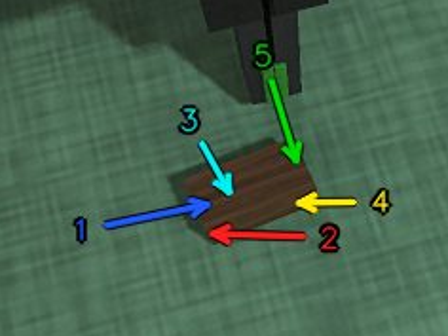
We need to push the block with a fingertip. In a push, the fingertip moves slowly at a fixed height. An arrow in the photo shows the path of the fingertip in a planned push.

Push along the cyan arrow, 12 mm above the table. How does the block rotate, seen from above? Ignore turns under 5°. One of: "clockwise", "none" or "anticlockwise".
anticlockwise
